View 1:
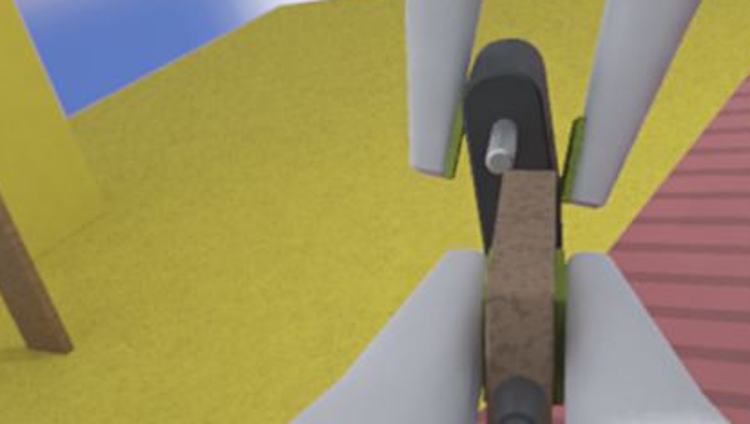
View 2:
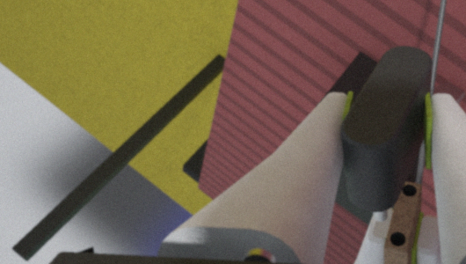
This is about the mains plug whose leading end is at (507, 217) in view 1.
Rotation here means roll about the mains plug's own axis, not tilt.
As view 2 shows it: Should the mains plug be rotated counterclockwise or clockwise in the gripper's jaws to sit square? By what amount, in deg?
19° counterclockwise
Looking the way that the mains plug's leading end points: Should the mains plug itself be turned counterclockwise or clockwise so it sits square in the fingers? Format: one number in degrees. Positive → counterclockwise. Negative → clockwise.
19
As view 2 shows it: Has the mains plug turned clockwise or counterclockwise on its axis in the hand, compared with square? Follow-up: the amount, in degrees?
19° clockwise
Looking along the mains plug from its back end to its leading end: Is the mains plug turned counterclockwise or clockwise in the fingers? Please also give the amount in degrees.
19° clockwise
